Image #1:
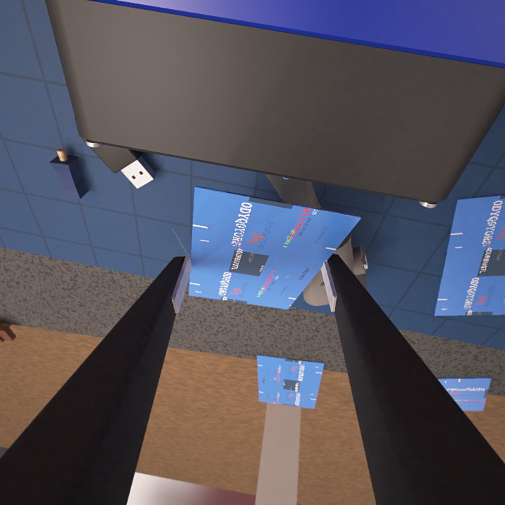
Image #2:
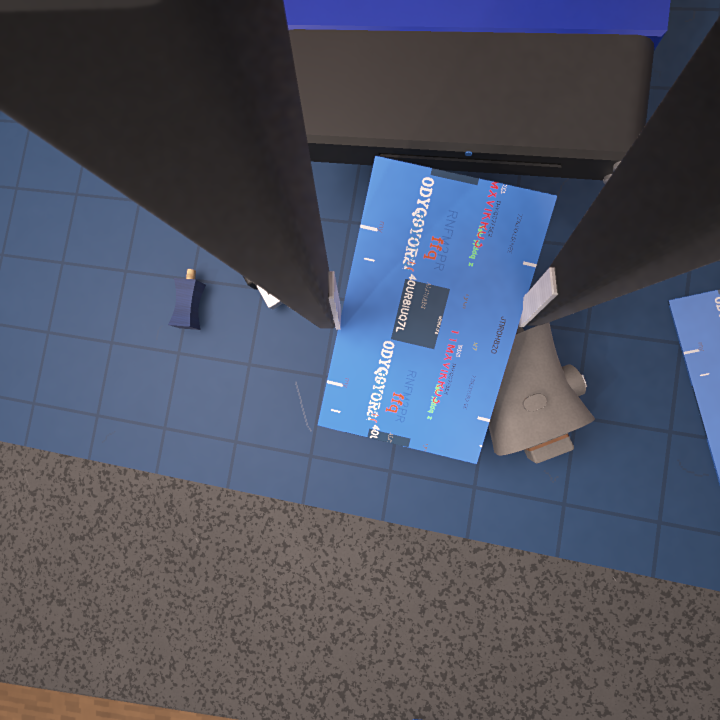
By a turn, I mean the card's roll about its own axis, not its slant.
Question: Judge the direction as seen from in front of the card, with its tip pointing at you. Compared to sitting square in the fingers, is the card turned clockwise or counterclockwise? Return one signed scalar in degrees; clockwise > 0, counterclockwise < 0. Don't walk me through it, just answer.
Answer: 4
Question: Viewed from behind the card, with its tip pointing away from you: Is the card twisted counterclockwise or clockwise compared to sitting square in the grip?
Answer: counterclockwise
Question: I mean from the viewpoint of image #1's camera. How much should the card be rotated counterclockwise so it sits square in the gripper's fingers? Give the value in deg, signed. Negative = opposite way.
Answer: 4
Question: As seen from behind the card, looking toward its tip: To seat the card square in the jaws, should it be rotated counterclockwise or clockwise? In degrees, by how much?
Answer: 4° clockwise
